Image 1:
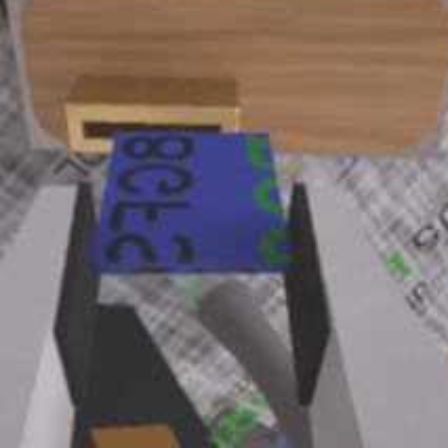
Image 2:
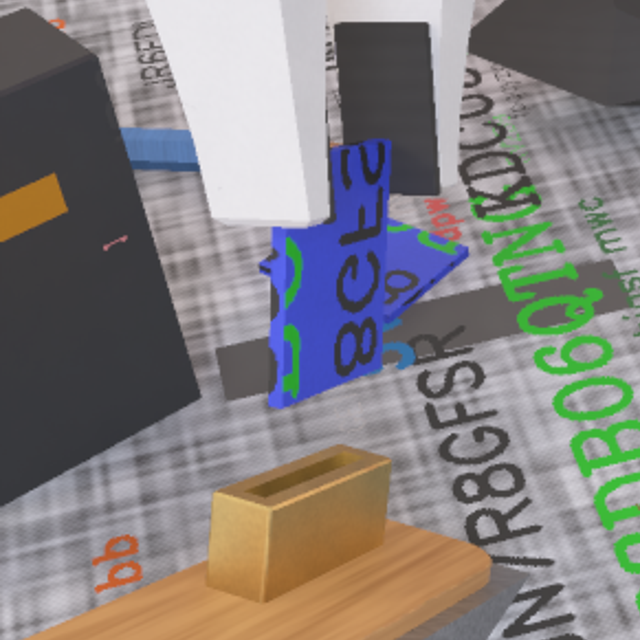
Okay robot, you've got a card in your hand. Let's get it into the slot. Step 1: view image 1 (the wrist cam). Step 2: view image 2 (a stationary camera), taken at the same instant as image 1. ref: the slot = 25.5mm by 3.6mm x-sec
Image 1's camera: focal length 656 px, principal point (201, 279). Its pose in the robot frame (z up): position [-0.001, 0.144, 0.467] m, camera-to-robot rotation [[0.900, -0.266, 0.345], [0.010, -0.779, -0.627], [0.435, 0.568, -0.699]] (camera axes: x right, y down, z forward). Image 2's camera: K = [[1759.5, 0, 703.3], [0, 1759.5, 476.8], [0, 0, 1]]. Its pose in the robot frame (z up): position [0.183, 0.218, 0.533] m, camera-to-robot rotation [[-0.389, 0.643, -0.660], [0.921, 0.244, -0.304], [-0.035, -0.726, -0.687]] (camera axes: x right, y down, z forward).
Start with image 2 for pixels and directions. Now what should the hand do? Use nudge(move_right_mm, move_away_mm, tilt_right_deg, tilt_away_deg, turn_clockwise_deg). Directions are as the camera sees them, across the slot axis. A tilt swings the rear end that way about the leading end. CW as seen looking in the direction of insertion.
nudge(-1.7, 10.7, 3, 2, 0)
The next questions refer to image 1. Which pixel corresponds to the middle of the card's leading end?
(192, 138)
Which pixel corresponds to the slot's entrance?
(151, 131)
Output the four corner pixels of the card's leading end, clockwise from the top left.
(114, 131), (268, 132), (267, 144), (115, 143)
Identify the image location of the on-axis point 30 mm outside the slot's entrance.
(131, 223)
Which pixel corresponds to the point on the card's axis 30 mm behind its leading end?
(192, 257)
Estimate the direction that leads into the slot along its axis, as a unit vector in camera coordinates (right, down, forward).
[0.04, -0.63, 0.78]
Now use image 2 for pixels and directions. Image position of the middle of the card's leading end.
(327, 386)
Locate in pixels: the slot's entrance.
(306, 473)
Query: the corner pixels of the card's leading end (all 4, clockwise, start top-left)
(268, 406), (368, 365), (381, 368), (282, 410)
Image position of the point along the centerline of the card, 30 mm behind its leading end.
(334, 164)
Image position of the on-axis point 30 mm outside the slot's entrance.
(325, 267)
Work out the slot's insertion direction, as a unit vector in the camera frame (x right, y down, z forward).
[-0.15, 0.94, 0.30]
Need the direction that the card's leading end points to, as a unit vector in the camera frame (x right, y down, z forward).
[-0.10, 0.94, 0.33]
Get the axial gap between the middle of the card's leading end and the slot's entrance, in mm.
16.1 mm
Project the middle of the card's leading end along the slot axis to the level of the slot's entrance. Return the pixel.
(316, 499)
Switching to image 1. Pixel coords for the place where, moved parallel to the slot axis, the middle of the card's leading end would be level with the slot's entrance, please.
(196, 96)
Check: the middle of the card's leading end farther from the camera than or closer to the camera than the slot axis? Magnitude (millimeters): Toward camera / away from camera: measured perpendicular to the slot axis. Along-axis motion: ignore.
closer, 8.4 mm
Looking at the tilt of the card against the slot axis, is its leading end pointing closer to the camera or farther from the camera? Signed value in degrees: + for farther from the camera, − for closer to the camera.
-1
